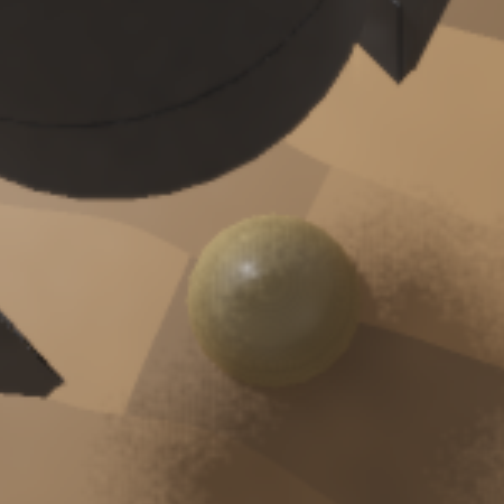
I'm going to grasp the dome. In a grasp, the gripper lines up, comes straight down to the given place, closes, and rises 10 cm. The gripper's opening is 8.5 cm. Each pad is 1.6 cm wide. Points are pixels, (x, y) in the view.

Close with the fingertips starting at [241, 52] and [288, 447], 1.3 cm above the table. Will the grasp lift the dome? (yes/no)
no
